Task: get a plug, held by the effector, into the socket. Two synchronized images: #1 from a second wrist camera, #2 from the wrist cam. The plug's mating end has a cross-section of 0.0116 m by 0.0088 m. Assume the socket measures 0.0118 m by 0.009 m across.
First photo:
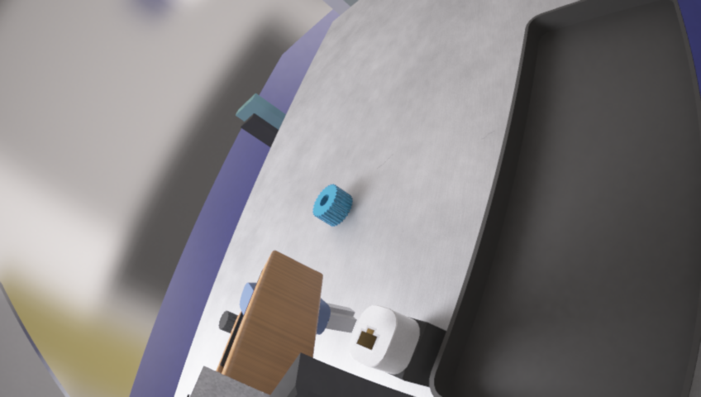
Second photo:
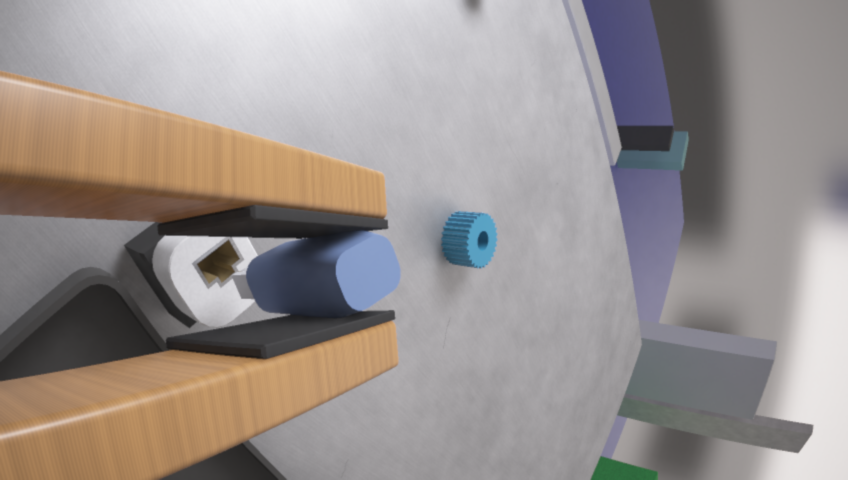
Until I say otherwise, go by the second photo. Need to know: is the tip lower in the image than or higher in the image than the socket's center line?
Lower

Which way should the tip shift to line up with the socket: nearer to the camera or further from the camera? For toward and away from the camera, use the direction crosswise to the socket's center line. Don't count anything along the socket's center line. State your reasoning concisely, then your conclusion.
The second photo: tip at x=253, y=277, socket at x=218, y=261
The first photo: tip at x=348, y=321, socket at x=366, y=340
Let g be the gap along the axis, d the offset away from the second photo's camera, and s the offset downward in the second photo
s ≈ 1.2 mm
In the second photo it looks 10.1 mm out along the axis: 0.43 g + 0.9 d - 0.01 s = 10.1
In the first photo it looks 10.6 mm out along the axis: 0.75 g + 0.39 d - 0.53 s = 10.6
Solving: g = 12.2 mm, d = 5.4 mm
So: Nearer

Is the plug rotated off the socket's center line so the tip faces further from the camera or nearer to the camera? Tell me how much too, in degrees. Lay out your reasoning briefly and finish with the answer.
Tip at x=253, y=277
30 mm back along its center line: x=315, y=274
If it were straight, that would be at x=321, y=299
The difference has a component of 11.7 px nearer to the camera
At about 3.72 px/mm, that's 11.7 / 3.72 = 3.1 mm
Its tail end leans asin(3.1 / 30) = 6° that way, so its tip points further from the camera
So: Further, 6°

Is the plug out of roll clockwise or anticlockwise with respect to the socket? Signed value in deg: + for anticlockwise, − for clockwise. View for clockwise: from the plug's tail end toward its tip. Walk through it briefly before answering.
Across its tip, its midline runs from x=247, y=262 to x=260, y=292
Matched to the socket, that would run from x=244, y=264 to x=262, y=290
So it's rolled about 12° clockwise
So: -12

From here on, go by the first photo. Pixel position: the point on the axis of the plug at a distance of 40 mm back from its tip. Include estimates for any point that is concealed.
x=265, y=303

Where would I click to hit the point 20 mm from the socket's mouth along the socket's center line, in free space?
x=333, y=327

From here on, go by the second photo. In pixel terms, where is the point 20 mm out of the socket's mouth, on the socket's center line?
x=252, y=272

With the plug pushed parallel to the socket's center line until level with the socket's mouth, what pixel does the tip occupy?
x=233, y=271

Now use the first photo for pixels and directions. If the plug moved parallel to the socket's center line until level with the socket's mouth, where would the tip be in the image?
x=367, y=328

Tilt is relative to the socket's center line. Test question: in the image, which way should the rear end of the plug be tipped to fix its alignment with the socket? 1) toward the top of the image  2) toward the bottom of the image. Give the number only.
1

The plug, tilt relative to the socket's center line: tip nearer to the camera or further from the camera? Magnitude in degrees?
Nearer, 3°

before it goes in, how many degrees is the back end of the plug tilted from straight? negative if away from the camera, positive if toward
-3°
